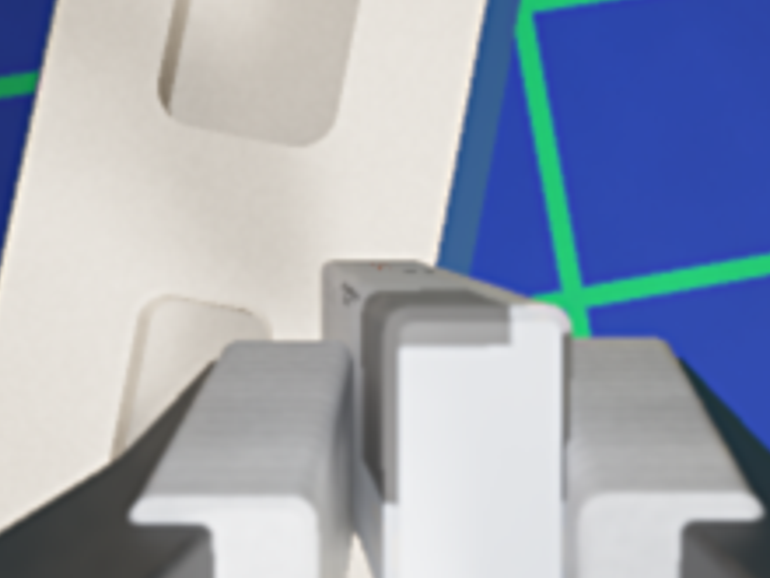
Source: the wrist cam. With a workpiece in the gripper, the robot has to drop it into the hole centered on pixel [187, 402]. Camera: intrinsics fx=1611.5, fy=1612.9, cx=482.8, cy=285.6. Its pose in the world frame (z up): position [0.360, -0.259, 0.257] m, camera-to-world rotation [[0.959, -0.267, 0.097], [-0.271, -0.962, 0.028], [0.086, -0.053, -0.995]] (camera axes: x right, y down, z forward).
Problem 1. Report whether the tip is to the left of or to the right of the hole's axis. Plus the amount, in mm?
19.1 mm right
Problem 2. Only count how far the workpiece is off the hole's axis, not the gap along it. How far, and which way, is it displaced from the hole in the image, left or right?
19.1 mm right
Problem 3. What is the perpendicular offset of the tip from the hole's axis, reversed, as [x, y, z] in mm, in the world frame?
[-19.8, 0.2, 0.0]
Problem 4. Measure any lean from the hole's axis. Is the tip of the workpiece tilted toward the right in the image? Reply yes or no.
no
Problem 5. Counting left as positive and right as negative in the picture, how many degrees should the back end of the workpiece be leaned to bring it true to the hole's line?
4°
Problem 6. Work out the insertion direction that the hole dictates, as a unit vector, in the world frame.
[0.00, 0.00, -1.00]
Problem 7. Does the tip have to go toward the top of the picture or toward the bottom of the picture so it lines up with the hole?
down
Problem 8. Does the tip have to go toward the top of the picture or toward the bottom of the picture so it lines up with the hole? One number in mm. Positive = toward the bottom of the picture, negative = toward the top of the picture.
+5.2
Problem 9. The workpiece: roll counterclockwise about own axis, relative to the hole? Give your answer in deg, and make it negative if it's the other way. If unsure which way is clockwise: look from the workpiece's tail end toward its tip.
+11
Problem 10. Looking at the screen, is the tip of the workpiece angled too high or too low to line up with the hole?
Too high
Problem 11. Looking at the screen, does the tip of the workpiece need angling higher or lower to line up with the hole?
Lower
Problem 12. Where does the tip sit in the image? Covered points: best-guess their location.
(372, 351)
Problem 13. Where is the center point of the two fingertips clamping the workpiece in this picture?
(447, 442)
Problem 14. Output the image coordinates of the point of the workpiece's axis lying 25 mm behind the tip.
(397, 379)
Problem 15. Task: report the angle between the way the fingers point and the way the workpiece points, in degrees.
11
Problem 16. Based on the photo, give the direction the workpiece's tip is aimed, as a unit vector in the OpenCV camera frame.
[-0.15, -0.05, 0.99]
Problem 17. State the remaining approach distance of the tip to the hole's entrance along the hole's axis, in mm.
Can't tell exactly when looking along the axis: probably 0 to 18 mm. A side view would help.
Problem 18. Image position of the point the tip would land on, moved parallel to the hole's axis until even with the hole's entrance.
(370, 352)
